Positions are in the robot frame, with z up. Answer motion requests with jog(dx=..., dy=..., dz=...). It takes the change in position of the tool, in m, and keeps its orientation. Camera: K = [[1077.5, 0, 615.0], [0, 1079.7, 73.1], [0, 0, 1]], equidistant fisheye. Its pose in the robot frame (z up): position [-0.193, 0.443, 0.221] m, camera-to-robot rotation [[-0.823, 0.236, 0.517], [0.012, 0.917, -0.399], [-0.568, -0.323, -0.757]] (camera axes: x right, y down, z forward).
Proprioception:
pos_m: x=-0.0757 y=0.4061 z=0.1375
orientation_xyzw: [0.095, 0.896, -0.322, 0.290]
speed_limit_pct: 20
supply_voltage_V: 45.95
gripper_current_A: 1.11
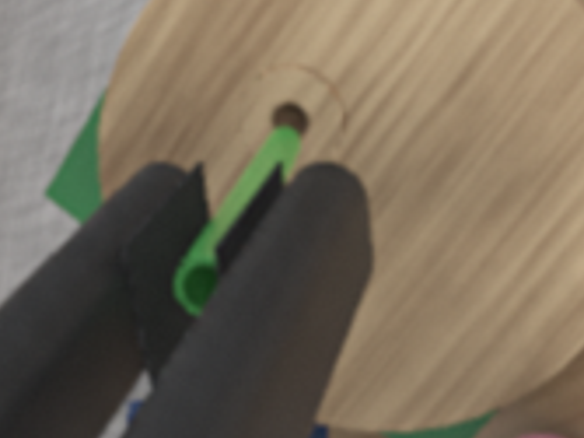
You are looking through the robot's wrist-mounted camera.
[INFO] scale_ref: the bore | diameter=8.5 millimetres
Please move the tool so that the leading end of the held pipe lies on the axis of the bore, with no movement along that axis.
jog(dx=-0.0007, dy=-0.0021, dz=0.0015)
